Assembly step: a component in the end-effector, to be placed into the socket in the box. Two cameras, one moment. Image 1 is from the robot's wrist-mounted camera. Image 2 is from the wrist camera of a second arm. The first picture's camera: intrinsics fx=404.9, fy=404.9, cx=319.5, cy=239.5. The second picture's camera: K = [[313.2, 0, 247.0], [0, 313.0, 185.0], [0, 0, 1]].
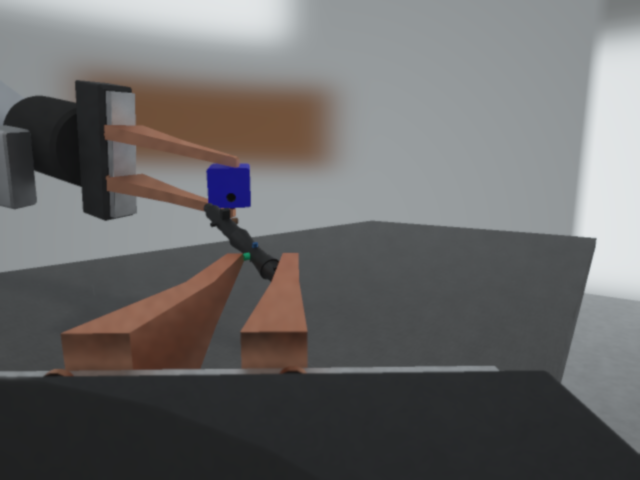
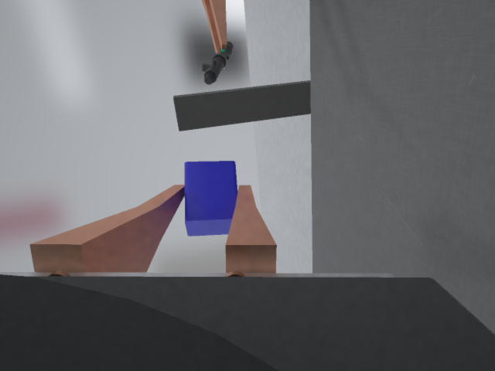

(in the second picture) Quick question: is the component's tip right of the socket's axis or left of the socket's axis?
Left
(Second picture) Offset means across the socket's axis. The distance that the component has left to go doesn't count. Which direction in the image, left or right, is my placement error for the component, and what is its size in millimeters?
Left, 4.9 mm
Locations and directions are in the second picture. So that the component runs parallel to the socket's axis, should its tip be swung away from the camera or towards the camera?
Away
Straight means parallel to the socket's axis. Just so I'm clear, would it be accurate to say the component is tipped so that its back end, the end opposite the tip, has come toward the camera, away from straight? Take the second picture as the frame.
No
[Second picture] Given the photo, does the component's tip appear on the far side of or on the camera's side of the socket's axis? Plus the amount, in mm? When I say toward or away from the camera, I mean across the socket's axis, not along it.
Camera's side, 9.8 mm
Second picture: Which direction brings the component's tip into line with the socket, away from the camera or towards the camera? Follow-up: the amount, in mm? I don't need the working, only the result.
Away, 9.8 mm
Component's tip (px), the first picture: (207,207)
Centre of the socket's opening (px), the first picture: (231,197)
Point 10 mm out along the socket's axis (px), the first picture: (230,200)
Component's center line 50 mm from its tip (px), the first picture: (251,250)
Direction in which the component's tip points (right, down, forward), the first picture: [-0.58, -0.45, 0.68]
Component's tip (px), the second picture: (208,80)
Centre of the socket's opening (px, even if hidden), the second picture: (221,173)
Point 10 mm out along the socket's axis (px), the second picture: (220,158)
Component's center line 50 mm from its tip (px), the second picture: (222,57)
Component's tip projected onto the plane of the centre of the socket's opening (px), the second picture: (211,166)
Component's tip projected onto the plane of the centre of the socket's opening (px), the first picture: (216,189)
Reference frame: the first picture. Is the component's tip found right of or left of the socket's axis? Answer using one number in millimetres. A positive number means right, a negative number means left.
-9.5
